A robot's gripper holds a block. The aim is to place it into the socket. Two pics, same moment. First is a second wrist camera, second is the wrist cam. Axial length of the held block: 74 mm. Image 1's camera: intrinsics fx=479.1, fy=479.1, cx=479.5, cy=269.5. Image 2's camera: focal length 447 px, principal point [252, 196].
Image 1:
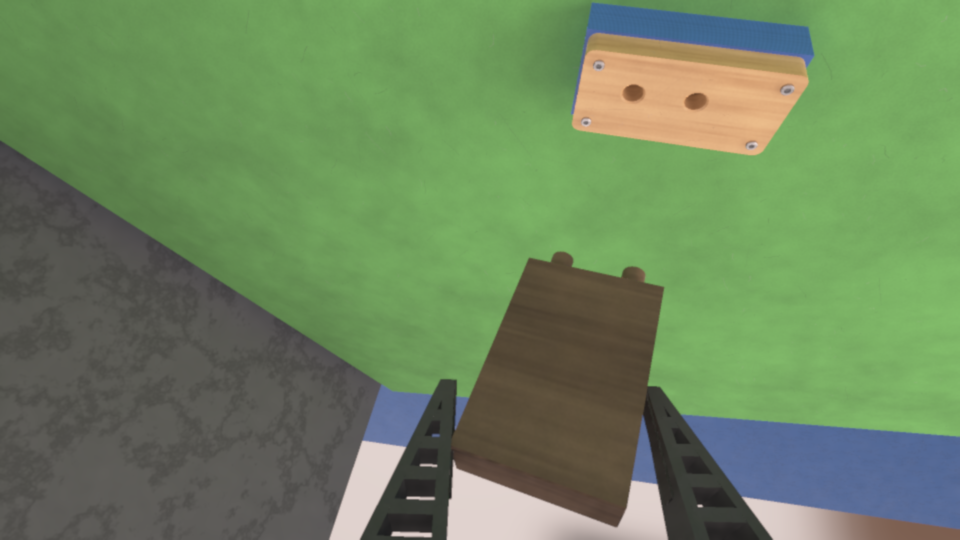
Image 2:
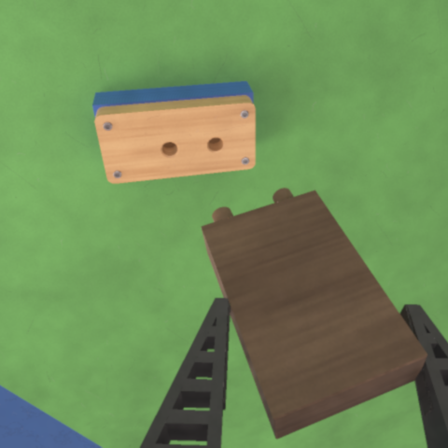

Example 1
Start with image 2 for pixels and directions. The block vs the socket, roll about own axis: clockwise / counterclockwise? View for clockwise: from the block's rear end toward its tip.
Counterclockwise
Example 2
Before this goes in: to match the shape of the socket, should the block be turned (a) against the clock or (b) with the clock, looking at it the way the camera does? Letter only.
b
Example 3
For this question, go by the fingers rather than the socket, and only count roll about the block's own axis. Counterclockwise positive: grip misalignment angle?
+8°
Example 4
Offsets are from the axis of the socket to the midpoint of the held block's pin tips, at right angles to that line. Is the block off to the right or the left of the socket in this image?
The right
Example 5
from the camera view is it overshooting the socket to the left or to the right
to the right
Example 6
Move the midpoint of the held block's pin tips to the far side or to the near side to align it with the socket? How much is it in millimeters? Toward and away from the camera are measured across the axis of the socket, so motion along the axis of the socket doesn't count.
Far side, 8.9 mm
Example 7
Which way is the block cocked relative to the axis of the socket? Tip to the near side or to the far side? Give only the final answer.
Near side
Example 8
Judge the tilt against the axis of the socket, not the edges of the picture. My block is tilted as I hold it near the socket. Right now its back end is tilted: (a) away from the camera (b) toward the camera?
a
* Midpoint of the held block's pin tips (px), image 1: [598, 265]
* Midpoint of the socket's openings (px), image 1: [663, 98]
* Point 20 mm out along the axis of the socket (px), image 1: [662, 135]
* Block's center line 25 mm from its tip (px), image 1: [580, 324]
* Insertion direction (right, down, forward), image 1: [0.22, -0.84, 0.50]
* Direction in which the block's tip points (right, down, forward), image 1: [0.36, -0.71, 0.61]
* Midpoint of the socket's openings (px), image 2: [193, 147]
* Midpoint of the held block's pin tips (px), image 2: [251, 203]
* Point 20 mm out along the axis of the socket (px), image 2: [197, 166]
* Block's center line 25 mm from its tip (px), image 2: [277, 254]
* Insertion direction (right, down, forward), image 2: [-0.20, -0.54, 0.82]
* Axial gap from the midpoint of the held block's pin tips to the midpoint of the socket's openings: 71.6 mm
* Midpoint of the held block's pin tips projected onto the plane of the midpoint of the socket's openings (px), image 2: [222, 122]
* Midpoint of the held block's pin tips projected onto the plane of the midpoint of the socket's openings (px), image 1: [614, 117]
